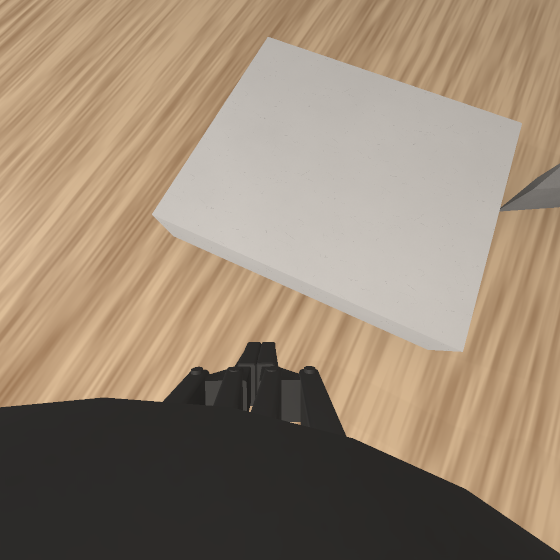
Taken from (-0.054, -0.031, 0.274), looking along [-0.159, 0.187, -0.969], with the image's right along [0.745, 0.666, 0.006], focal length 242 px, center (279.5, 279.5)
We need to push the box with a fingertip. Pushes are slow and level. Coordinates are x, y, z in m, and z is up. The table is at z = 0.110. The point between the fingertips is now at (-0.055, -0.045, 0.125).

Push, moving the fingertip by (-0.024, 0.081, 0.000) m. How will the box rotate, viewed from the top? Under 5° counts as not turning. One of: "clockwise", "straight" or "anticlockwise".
straight

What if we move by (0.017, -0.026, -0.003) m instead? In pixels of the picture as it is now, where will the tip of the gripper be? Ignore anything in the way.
(252, 415)

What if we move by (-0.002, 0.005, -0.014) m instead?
(265, 349)

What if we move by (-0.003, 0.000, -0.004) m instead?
(258, 354)
